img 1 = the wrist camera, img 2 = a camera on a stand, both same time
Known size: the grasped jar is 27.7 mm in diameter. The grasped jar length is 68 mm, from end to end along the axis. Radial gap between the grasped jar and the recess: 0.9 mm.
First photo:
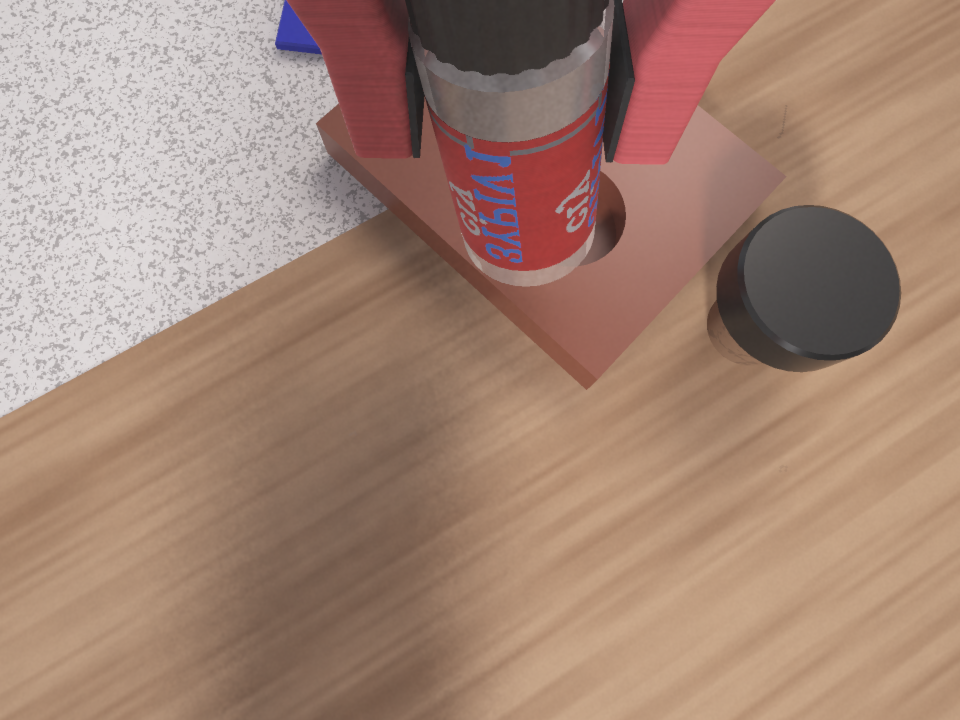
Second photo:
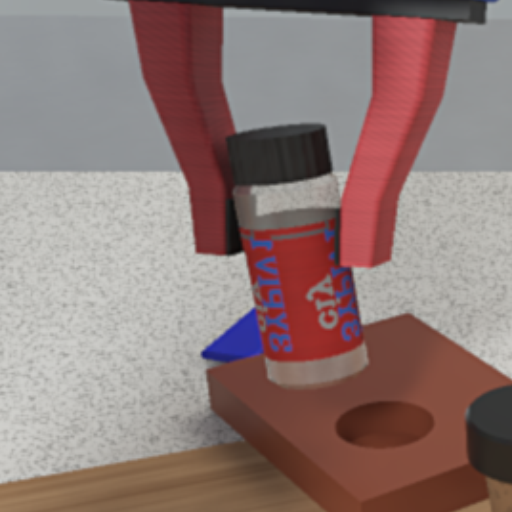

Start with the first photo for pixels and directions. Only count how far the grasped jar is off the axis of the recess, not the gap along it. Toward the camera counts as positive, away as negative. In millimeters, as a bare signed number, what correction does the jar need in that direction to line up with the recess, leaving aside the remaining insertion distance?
-19.2
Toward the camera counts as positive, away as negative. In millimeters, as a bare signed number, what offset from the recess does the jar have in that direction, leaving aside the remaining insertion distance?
19.2
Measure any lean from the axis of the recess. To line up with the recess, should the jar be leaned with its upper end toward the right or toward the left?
Its upper end should be leaned toward the right.
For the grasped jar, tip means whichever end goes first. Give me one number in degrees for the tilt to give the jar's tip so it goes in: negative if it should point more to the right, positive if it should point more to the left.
+10°
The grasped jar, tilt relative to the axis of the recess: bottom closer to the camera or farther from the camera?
closer
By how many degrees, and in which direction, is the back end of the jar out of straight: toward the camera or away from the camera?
6°, away from the camera
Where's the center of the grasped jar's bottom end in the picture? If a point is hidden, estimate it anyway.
(528, 233)
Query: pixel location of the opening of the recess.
(568, 212)
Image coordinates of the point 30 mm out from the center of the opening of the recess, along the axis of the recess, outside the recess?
(590, 147)
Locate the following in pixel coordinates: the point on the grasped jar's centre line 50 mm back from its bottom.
(511, 38)
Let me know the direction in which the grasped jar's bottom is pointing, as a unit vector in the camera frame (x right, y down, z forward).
[0.12, 0.36, 0.92]
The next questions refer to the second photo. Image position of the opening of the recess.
(384, 424)
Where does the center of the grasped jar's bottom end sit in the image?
(319, 375)
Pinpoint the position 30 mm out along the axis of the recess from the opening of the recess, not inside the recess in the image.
(378, 333)
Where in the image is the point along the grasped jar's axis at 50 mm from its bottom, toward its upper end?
(288, 200)
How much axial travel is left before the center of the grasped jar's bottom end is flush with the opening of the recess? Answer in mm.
23.3 mm
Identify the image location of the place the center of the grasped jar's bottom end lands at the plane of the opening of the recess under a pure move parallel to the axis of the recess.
(326, 447)
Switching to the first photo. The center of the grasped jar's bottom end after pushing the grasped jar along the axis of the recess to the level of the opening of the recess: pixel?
(519, 272)
